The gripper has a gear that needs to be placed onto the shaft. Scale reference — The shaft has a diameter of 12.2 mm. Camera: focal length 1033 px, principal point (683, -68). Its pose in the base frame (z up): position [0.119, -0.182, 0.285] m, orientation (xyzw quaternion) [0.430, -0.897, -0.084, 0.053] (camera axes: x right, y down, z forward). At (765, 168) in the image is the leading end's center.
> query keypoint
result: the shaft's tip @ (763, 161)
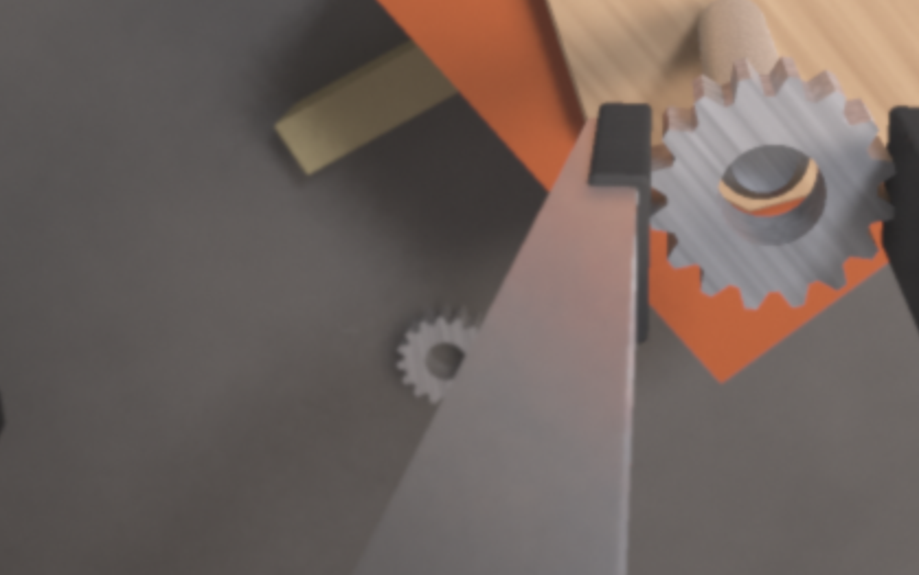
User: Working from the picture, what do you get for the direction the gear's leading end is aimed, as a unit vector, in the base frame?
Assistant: [0.00, 0.00, -1.00]
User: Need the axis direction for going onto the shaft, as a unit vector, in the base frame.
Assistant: [0.00, 0.00, -1.00]
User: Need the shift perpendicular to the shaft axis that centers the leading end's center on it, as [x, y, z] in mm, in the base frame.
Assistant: [0.0, 0.0, 0.0]
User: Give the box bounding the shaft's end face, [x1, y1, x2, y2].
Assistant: [730, 130, 796, 192]
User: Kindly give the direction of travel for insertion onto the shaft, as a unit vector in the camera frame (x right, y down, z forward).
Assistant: [-0.02, -0.20, 0.98]
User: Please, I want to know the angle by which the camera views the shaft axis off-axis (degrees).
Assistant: 24.5
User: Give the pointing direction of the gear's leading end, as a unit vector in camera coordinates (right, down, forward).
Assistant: [-0.02, -0.20, 0.98]
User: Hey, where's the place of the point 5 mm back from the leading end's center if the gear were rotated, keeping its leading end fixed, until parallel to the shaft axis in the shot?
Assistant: (770, 186)
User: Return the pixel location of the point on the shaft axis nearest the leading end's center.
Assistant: (765, 168)
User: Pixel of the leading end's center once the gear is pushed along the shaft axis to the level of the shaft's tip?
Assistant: (764, 161)
